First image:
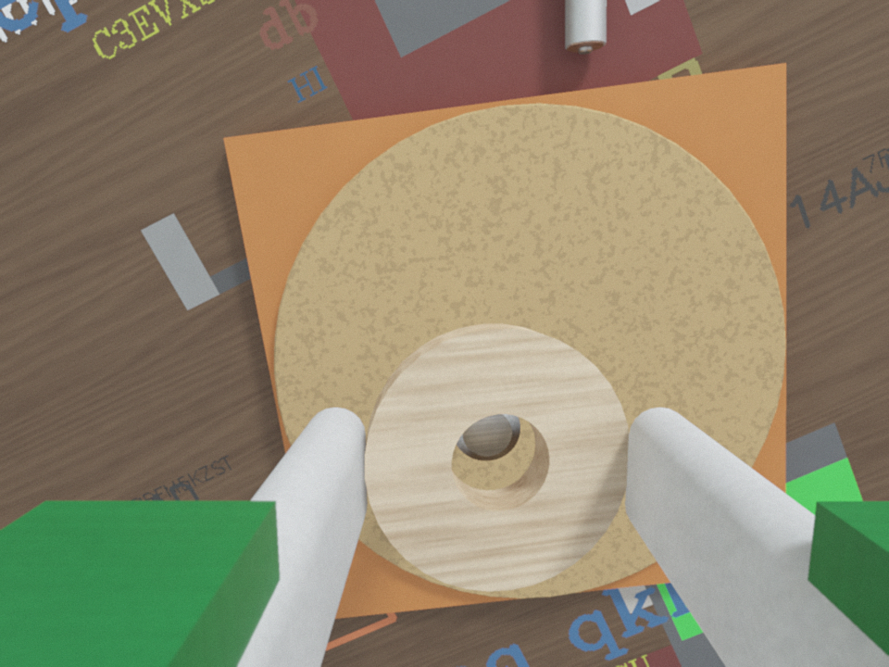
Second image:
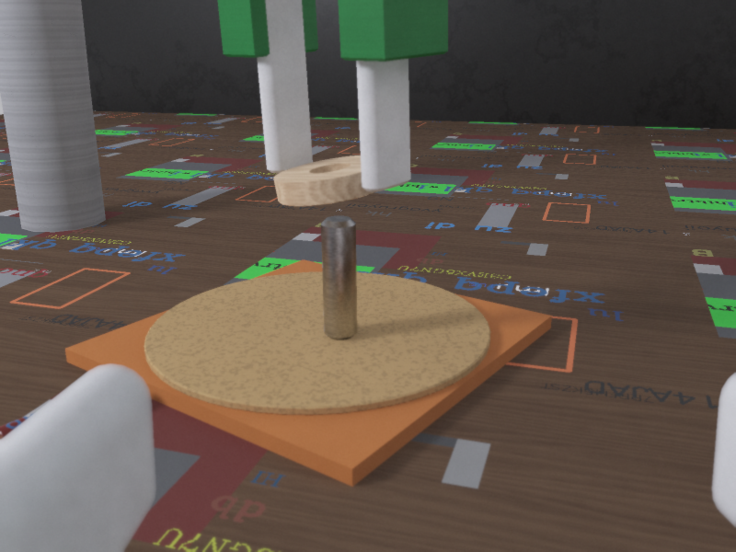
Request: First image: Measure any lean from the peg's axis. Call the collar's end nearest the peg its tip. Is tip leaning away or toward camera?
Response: away
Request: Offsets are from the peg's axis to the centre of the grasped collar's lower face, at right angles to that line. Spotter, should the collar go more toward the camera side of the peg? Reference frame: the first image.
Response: No
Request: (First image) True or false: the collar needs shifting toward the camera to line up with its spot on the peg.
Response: False
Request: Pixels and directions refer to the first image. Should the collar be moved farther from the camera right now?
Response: Yes
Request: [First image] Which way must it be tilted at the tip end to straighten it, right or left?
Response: right
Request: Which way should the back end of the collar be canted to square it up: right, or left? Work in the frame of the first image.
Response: It should be canted left.
